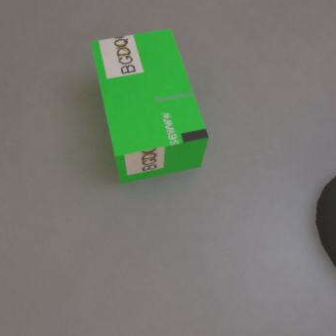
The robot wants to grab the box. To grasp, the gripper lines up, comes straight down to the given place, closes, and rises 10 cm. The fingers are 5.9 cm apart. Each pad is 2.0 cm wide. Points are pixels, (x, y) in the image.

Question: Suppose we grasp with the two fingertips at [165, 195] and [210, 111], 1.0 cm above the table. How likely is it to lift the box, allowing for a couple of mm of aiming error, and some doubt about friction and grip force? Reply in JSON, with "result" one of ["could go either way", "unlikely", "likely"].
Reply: {"result": "unlikely"}
